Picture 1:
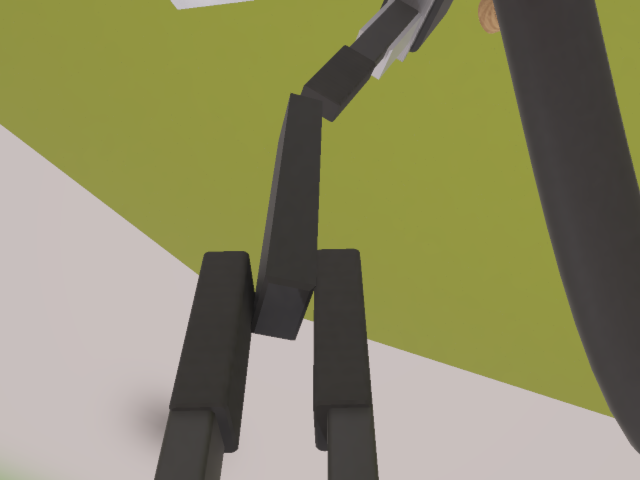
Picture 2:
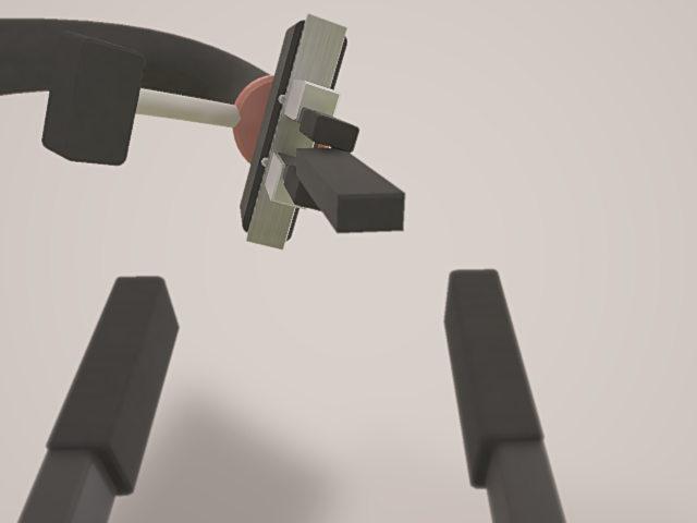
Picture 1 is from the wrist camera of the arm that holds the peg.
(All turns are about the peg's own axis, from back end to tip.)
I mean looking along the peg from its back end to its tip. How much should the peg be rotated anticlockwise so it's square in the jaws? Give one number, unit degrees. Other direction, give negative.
16

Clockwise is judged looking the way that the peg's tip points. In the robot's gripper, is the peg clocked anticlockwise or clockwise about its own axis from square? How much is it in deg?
16° clockwise

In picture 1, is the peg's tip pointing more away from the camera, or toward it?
Away
